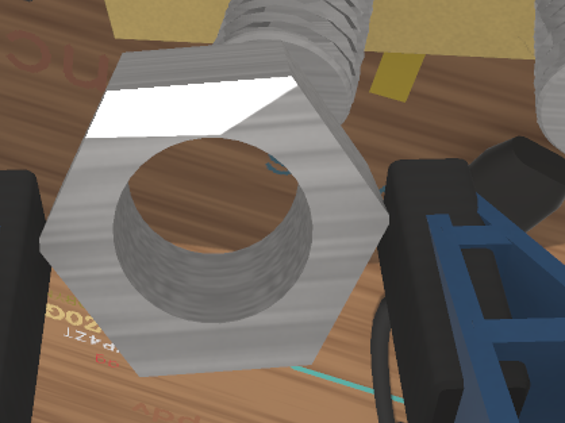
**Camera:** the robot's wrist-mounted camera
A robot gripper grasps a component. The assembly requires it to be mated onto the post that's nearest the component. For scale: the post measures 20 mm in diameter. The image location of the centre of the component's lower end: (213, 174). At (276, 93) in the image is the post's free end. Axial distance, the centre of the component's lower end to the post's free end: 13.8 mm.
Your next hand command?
Tilt the component's tail end 7° left and 31° farther from the camera, pivoting on its leading end. Move the component 4.6 mm right and 2.6 mm closer to the camera. Then slide it straight on.
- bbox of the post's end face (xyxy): [208, 39, 347, 142]
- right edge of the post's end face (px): (344, 114)
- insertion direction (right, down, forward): [0.25, -0.65, 0.72]
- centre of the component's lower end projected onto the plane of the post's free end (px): (238, 96)
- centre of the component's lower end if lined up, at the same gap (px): (254, 172)
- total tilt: 32°
